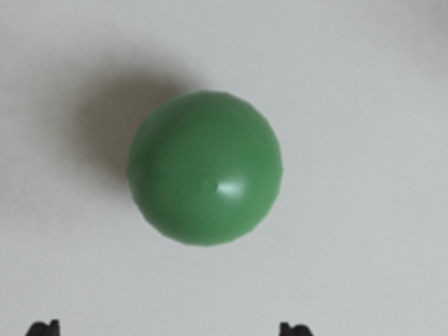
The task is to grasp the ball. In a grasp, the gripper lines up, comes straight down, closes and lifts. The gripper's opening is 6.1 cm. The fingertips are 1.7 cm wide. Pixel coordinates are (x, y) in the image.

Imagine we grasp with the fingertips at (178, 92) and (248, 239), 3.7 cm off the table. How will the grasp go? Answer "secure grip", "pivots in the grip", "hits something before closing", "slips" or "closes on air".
secure grip
